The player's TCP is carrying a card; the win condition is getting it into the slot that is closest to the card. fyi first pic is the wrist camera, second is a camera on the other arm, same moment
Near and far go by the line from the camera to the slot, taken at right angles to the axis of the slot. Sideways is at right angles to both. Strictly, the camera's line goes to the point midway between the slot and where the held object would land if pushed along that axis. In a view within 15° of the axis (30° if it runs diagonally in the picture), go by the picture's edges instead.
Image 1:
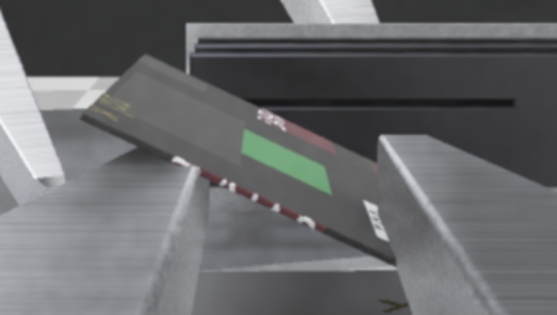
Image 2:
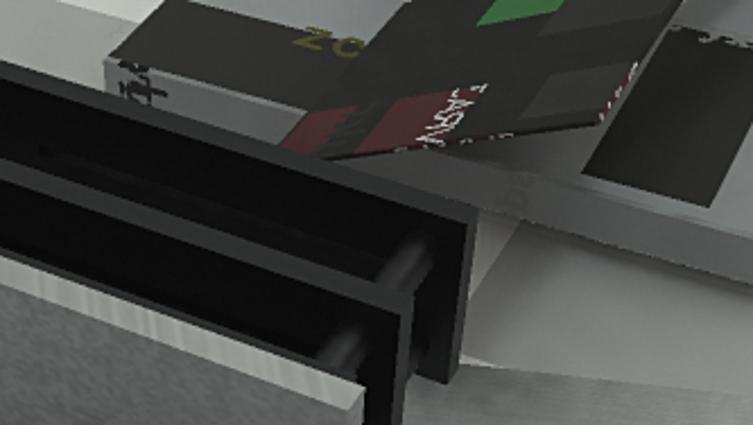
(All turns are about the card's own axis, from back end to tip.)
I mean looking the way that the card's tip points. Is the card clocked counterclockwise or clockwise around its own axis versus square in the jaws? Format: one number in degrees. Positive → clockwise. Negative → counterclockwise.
25
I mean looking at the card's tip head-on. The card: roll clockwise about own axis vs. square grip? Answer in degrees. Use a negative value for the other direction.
-25
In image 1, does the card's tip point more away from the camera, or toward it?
Away
